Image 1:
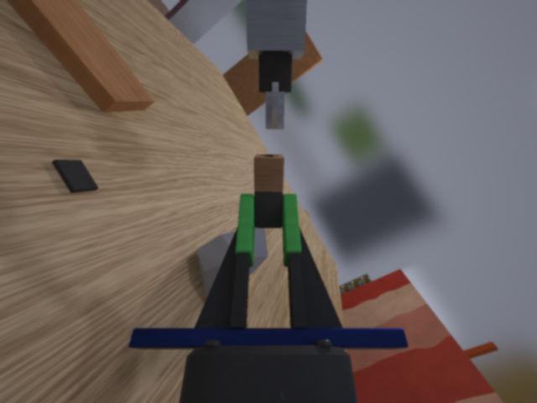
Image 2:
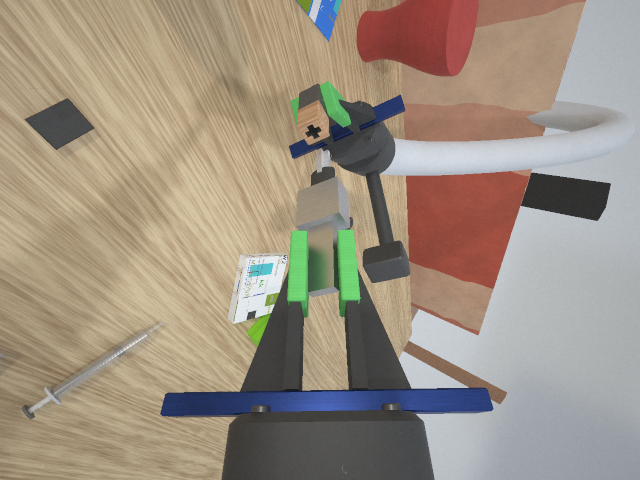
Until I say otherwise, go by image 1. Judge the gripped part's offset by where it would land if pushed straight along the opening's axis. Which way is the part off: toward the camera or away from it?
Toward the camera, 7 mm.

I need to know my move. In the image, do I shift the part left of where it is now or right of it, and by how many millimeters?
Left of it, 2 mm

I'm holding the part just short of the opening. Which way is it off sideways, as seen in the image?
Right.
